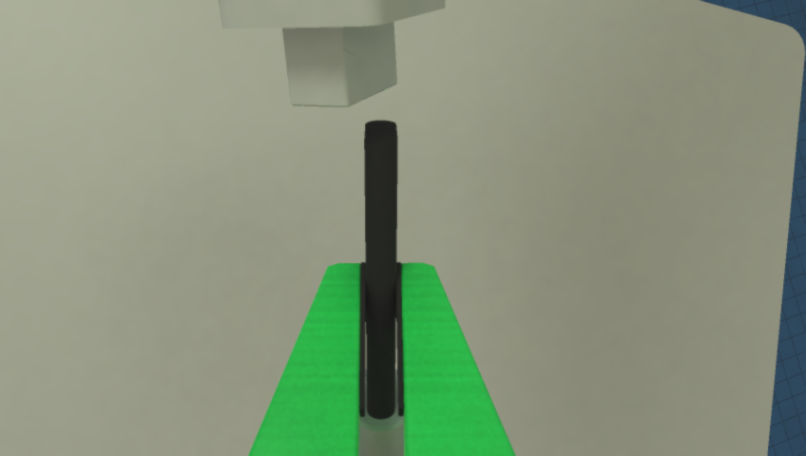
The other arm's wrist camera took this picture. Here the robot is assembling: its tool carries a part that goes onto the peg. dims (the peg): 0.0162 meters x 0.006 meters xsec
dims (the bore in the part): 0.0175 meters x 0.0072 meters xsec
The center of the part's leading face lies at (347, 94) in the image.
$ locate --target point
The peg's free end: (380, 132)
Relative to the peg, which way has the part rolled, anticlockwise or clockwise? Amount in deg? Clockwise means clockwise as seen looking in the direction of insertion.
Clockwise, 24 degrees
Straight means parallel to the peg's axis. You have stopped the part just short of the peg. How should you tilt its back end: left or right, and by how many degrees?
Right, 4°
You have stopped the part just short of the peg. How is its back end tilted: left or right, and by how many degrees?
Left, 4°
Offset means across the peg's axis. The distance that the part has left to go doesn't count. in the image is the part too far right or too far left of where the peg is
too far left
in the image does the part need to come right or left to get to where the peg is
right
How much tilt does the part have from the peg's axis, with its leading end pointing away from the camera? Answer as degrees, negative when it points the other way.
-3
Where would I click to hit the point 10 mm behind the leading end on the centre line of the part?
(342, 36)
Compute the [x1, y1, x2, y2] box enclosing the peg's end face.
[364, 120, 397, 145]
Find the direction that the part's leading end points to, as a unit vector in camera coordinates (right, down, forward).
[0.06, 0.93, 0.36]
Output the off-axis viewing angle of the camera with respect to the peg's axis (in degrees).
74 degrees
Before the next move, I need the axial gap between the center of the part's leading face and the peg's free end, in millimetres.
7 mm
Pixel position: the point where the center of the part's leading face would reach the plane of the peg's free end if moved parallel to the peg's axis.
(347, 131)
